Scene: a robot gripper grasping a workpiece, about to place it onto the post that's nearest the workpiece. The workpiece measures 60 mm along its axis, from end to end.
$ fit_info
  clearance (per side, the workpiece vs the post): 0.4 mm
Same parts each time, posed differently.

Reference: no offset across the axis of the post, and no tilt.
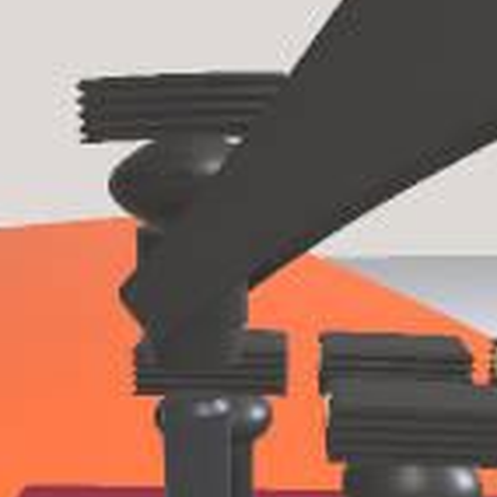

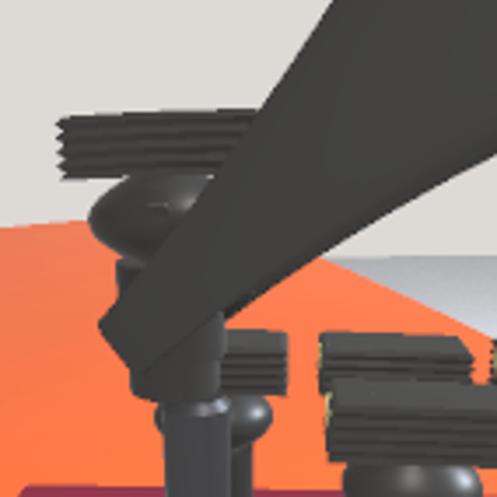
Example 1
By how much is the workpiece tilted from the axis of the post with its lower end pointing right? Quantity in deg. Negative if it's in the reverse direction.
0
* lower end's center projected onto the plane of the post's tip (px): (174, 393)

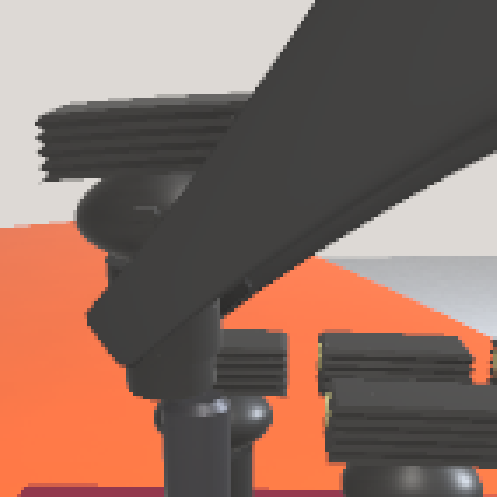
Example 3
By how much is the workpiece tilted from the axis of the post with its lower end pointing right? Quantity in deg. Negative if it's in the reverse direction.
2
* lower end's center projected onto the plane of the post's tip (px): (172, 396)

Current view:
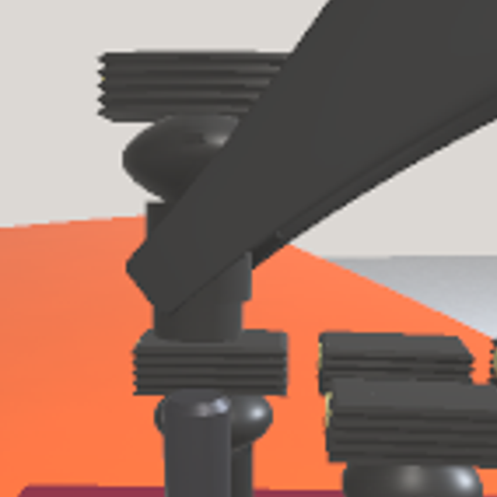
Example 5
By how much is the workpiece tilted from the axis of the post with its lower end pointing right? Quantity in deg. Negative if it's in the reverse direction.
-3
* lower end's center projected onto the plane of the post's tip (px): (198, 392)

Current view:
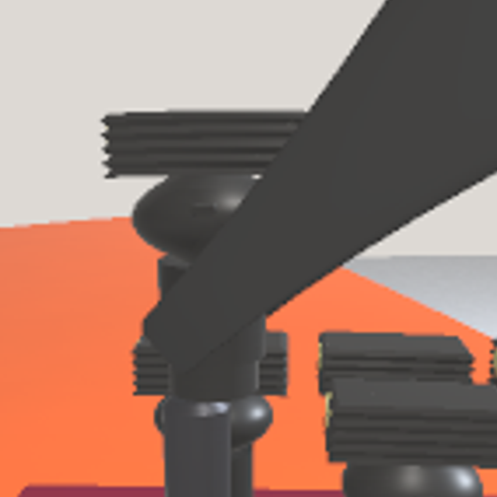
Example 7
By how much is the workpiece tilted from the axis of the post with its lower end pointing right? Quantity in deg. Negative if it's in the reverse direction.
0
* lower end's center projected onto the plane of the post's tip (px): (213, 392)

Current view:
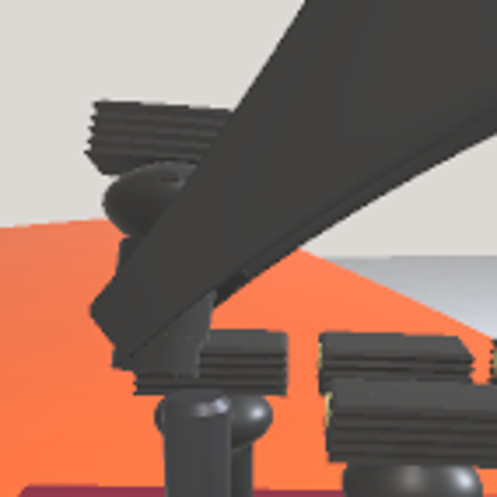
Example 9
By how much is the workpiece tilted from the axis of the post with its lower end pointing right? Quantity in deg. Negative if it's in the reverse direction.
-9
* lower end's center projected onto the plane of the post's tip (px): (154, 388)

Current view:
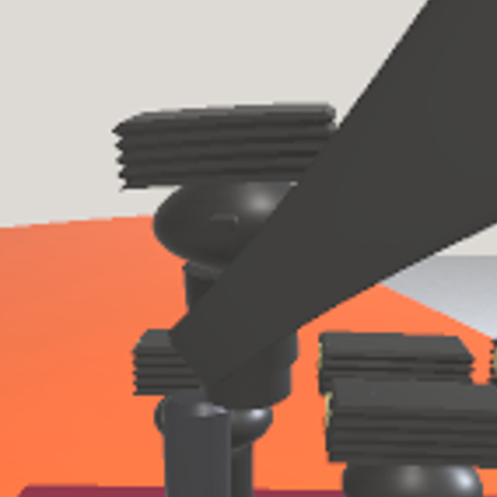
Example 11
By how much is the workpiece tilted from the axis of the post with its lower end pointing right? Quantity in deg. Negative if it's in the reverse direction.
3
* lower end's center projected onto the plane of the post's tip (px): (247, 397)
